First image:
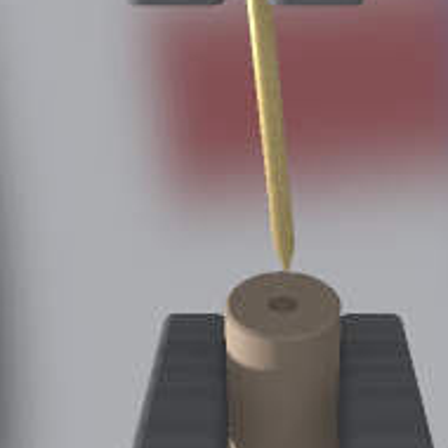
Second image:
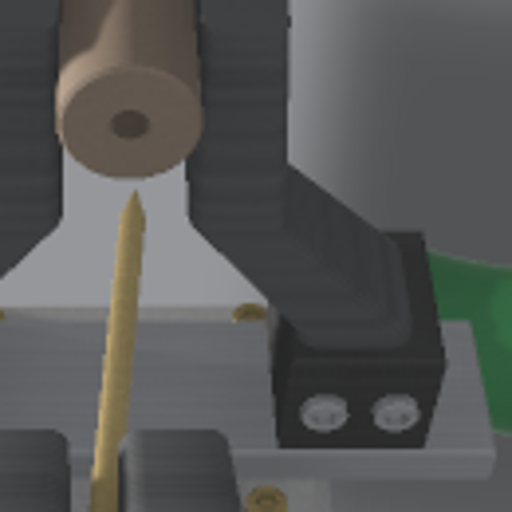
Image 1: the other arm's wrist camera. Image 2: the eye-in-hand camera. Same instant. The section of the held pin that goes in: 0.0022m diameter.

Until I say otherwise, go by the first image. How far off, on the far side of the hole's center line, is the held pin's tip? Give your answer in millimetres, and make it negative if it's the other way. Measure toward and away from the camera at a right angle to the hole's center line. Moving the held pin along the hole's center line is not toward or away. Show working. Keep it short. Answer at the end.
The first image: tip at (286, 271), hole at (282, 302)
The second image: tip at (135, 191), hole at (130, 126)
Let g be the gap along the axis, d the offset away from the first image's camera, and s the offset to the right in the first image
s ≈ 0.4 mm
In the first image it looks 3.2 mm out along the axis: 0.81 g + 0.58 d = 3.2
In the second image it looks 5.6 mm out along the axis: 0.62 g - 0.78 d + 0.03 s = 5.6
Solving: g = 5.8 mm, d = -2.6 mm
Answer: -2.6
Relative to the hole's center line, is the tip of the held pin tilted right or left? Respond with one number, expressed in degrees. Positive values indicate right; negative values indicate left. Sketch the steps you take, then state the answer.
Tip at (286, 271)
20 mm back along its center line: (269, 100)
If it were straight, that would be at (287, 95)
The difference has a component of 17.8 px left
At about 10.63 px/mm, that's 17.8 / 10.63 = 1.7 mm
Its rear end leans asin(1.7 / 20) = 5° that way, so its tip points right
Answer: 5
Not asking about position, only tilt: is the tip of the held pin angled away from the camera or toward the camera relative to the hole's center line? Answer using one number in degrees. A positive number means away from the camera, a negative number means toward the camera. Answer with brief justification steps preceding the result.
If it were straight, the held pin would be seen about 56° from end-on
It's seen about 54° from end-on
Its rear end leans 56 - 54 = 2° toward the camera, so its tip points away from the camera
Answer: 2
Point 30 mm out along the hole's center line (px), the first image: (282, 43)
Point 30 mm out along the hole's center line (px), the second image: (136, 379)
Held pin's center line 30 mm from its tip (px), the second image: (108, 472)
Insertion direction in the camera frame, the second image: [-0.01, -0.68, 0.74]
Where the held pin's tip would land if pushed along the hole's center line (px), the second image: (134, 149)
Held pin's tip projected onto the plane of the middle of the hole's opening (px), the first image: (286, 315)
